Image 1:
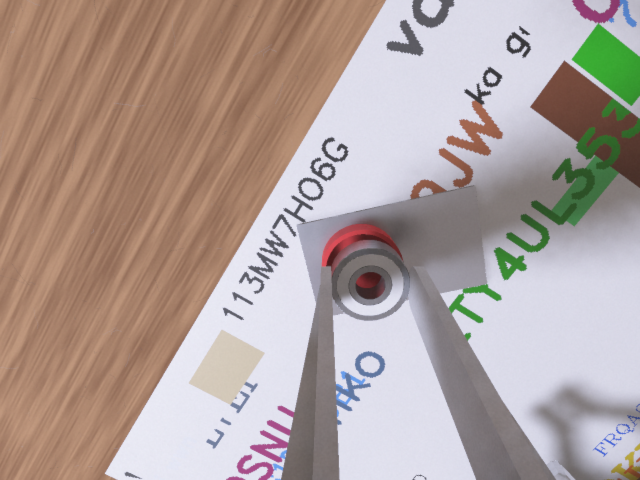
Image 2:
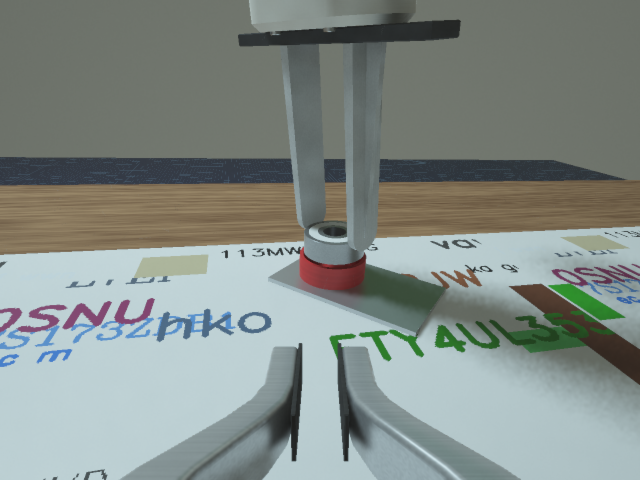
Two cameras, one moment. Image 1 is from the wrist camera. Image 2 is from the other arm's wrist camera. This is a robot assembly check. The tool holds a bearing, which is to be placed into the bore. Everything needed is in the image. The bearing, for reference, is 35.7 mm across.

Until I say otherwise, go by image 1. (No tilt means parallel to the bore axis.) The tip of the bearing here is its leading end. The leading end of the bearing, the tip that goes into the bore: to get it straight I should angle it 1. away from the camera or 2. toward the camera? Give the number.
1
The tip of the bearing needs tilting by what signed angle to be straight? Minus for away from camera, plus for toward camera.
-2.0°
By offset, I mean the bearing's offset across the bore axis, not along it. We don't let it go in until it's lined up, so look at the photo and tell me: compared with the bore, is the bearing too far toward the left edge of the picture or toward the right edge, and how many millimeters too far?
Toward the right edge, 1.3 mm
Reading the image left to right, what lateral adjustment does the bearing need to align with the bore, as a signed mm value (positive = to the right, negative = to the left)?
-1.3 mm
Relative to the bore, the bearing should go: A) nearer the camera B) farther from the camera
A
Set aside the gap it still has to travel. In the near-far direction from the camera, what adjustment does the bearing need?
Move it nearer the camera.
